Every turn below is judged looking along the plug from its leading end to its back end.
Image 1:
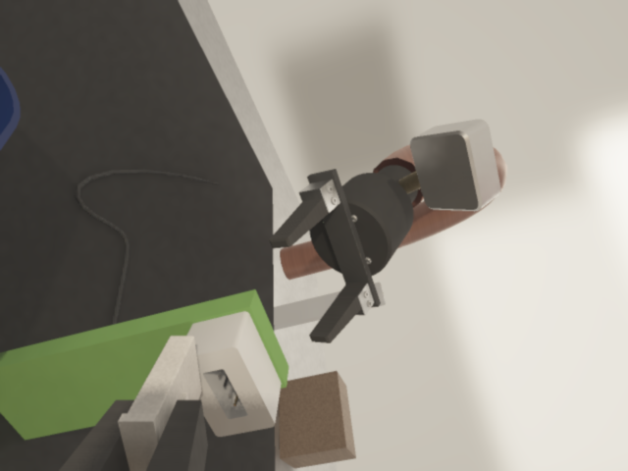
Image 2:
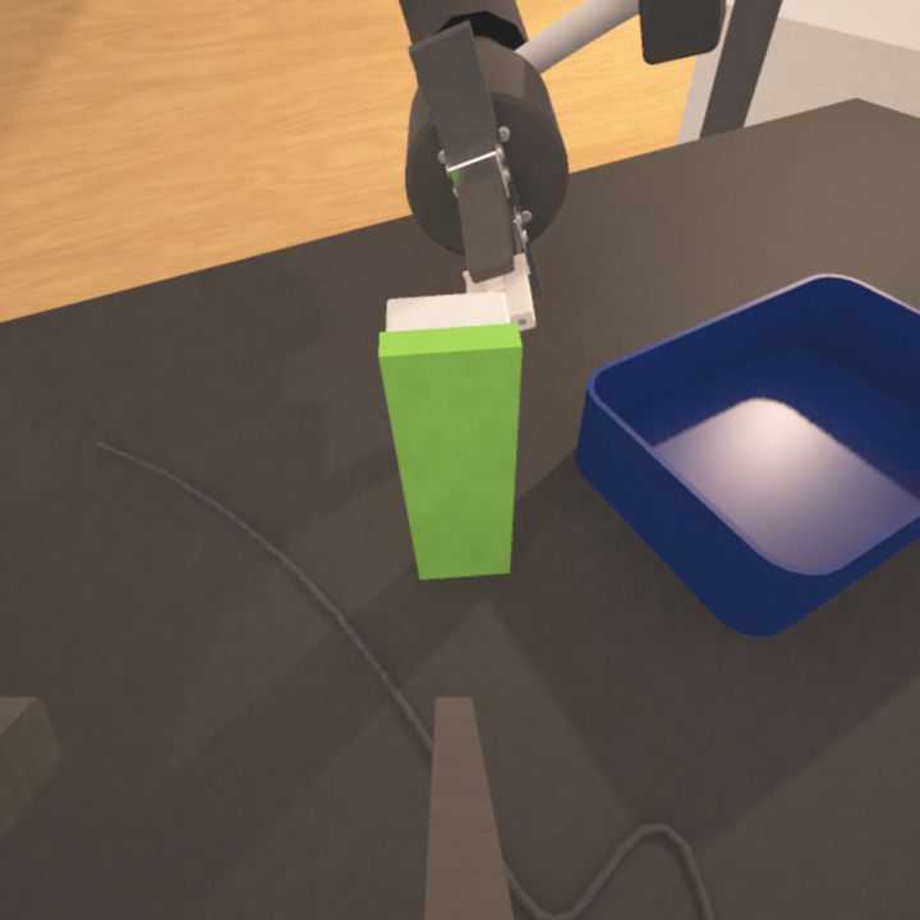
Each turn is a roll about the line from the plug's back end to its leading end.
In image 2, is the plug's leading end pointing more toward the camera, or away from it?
Toward
